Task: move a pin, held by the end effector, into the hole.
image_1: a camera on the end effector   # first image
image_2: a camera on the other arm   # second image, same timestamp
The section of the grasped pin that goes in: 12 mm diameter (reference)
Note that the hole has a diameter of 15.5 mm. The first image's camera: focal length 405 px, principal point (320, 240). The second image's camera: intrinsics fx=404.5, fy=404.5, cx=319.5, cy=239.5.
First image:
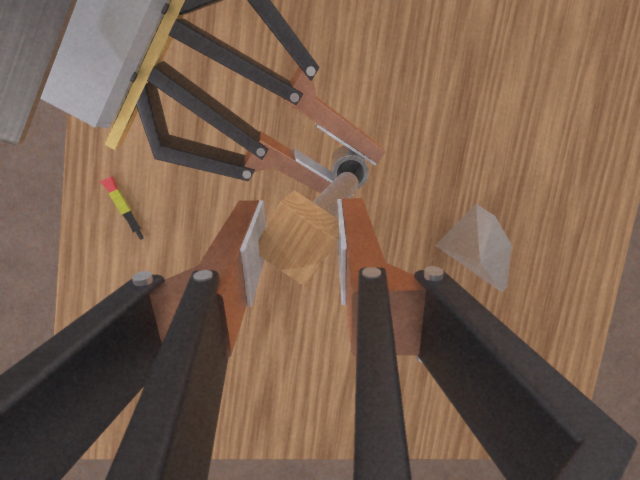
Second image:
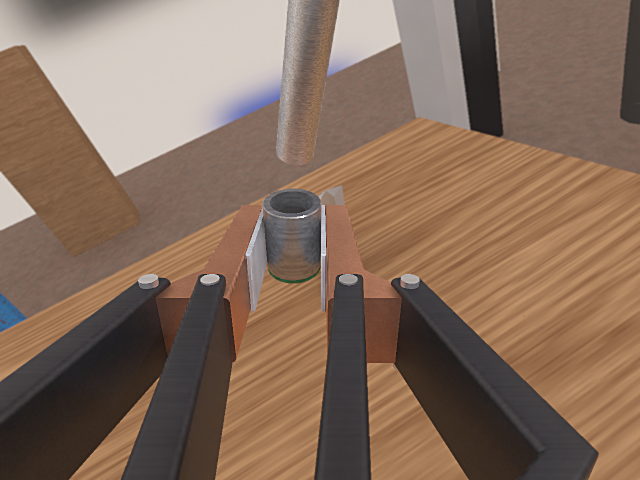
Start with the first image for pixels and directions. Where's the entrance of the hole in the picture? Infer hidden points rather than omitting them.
(350, 173)

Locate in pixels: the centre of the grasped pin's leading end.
(347, 183)

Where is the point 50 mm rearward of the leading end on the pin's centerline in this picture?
(320, 214)

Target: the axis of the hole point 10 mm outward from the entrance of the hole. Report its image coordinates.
(351, 178)

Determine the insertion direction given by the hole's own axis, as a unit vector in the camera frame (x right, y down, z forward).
[0.01, -0.41, 0.91]

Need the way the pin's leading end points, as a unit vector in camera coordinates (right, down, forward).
[0.28, -0.38, 0.88]

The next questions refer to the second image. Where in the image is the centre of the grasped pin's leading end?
(294, 152)

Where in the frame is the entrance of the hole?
(292, 202)

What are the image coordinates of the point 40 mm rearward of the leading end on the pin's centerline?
(311, 19)

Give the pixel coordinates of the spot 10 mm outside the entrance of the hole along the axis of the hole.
(291, 175)

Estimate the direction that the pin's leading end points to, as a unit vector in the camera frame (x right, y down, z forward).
[-0.15, 0.65, 0.75]

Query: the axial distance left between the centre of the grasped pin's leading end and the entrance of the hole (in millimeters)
19.2 mm

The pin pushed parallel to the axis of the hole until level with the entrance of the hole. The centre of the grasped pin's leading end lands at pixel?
(296, 205)

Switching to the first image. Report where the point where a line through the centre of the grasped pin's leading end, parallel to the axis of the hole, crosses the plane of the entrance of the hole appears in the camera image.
(345, 173)

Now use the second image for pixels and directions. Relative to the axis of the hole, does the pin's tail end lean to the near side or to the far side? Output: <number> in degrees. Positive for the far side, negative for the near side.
-14.3

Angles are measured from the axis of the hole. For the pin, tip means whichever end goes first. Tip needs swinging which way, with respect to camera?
Toward the camera.

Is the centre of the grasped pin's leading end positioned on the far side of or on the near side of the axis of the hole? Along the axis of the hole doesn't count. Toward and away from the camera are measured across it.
near side

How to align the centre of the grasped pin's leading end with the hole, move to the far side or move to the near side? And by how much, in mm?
far side, 2.4 mm

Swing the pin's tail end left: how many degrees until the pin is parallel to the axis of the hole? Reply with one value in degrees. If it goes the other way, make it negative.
7.0
